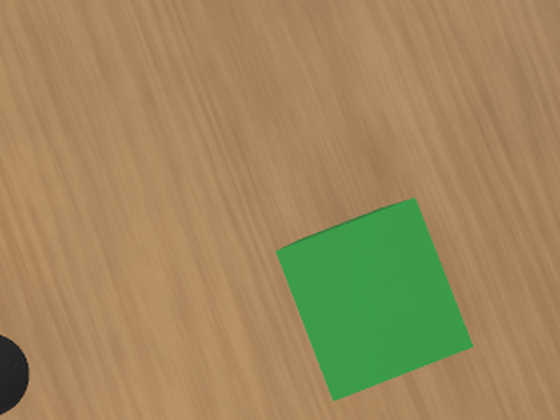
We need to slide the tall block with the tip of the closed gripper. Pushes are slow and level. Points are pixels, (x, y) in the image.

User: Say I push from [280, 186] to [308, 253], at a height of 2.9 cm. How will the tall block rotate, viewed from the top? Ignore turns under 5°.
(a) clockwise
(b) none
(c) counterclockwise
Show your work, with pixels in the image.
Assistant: In the image, it goes mostly down.
The center of mass is at [362, 278]. Projected to the push's height, it's at [359, 273].
The push's line passes left of the center of mass.
Pushing down, left of the center of mass, turns it counterclockwise.
Answer: c
